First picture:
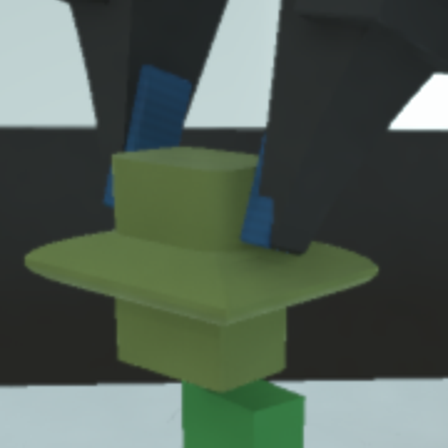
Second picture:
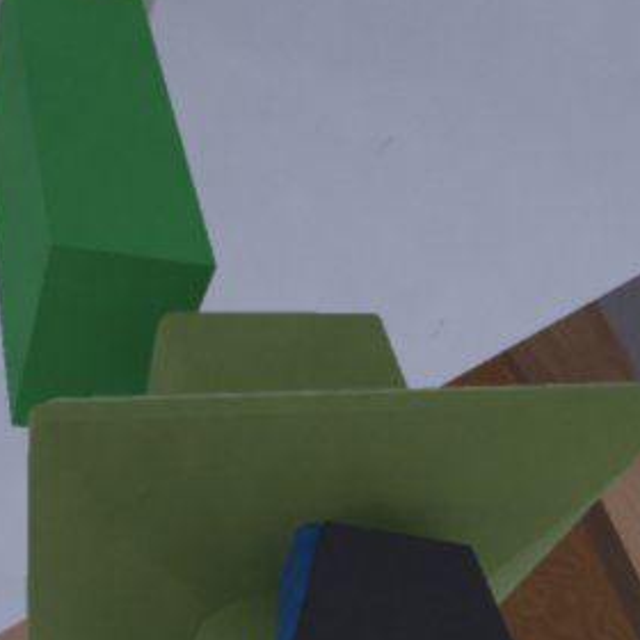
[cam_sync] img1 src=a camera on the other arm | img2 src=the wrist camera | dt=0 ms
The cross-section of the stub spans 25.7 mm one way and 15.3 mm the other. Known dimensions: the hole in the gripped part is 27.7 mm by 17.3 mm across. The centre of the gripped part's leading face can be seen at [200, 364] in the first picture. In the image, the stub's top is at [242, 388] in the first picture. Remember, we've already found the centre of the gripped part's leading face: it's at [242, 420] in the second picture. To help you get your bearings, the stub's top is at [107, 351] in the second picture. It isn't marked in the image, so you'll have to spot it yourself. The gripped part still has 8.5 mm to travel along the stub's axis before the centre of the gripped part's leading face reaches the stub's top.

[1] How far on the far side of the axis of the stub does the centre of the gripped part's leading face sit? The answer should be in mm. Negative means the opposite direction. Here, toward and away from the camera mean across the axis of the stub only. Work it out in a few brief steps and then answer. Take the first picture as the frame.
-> The first picture: leading end at [200, 364], stub at [242, 388]
The second picture: leading end at [242, 420], stub at [107, 351]
Let g be the gap along the axis, d the offset away from the first picture's camera, and s the offset to the right in the first picture
s ≈ -9.3 mm
In the first picture it looks 5.0 mm out along the axis: 0.94 g + 0.34 d + 0.01 s = 5.0
In the second picture it looks 12.2 mm across the axis (right is positive): -0.85 d - 0.52 s = 12.2
Solving: g = 8.6 mm, d = -8.7 mm
Answer: -8.7
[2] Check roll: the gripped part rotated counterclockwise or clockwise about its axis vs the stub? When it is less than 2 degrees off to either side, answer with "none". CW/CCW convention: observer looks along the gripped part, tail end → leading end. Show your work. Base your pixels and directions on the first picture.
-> Across its leading end, its midline runs from [150, 348] to [255, 381]
Matched to the stub, that would run from [157, 347] to [248, 383]
So it's rolled about 8° counterclockwise
Answer: Counterclockwise
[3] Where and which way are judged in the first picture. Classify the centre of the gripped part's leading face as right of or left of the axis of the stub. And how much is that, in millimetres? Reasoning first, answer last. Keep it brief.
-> Leading end at [200, 364], stub at [242, 388]
Gap along the axis ≈ 8.5 mm
Pushed straight on, it lands at [200, 401]
Its miss has a component of 41.5 px left
Scale that way ≈ 4.46 px/mm
Offset = 41.5 / 4.46 = 9.3 mm
Answer: Left, 9.3 mm
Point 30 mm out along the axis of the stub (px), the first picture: [244, 254]
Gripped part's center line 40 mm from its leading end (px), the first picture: [199, 168]
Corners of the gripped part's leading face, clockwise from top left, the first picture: [115, 359], [183, 339], [287, 369], [221, 393]
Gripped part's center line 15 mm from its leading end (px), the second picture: [276, 545]
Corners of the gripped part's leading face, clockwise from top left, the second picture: [159, 309], [385, 310], [300, 497], [125, 510]
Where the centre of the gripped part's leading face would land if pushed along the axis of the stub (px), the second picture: [226, 357]
